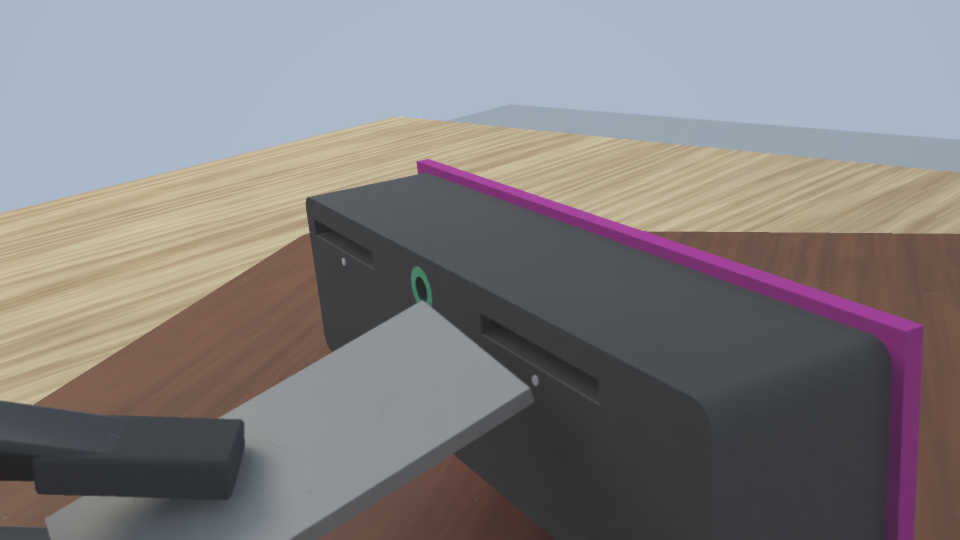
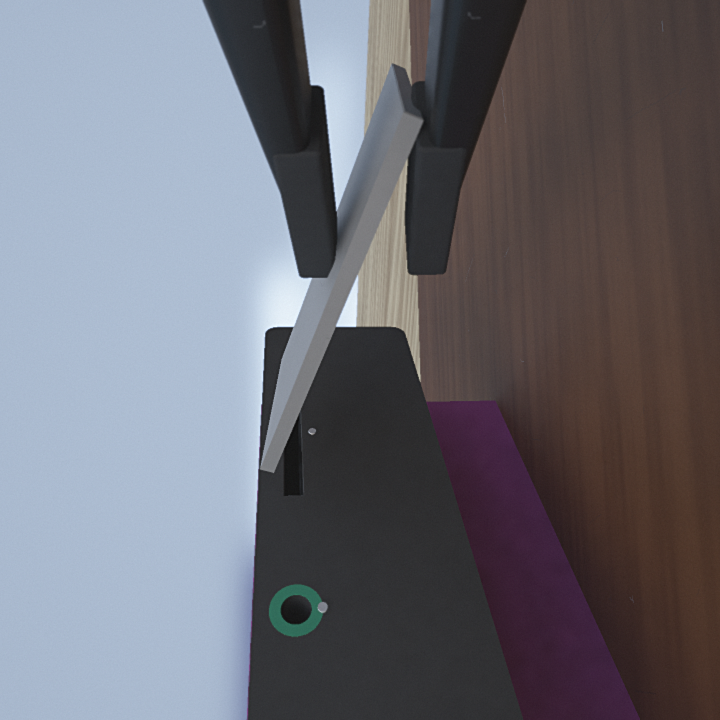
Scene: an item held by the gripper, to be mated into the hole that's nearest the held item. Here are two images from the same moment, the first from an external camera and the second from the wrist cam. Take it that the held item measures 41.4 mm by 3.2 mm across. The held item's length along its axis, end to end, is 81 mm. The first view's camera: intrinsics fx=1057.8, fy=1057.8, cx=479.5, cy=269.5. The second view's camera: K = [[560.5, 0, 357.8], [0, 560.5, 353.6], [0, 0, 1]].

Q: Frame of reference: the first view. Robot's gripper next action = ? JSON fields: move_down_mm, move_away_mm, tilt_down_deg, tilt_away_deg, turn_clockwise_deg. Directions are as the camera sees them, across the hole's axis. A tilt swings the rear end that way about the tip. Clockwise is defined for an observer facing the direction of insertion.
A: {"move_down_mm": 4.8, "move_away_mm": -1.1, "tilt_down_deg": -14, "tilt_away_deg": -9, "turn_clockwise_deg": -7}
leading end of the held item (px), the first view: [474, 346]
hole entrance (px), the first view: [534, 355]
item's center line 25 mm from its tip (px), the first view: [360, 415]
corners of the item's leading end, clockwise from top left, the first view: [423, 299], [530, 387], [535, 401], [427, 312]
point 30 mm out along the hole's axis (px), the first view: [391, 398]
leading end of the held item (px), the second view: [277, 410]
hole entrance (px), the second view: [292, 432]
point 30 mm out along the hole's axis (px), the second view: [293, 342]
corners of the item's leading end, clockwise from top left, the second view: [281, 359], [292, 363], [273, 473], [259, 469]
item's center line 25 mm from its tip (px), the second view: [307, 334]
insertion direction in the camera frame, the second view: [-0.07, 0.80, 0.59]
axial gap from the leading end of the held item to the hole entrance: 11 mm
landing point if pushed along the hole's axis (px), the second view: [278, 440]
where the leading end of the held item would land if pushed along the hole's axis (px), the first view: [524, 332]
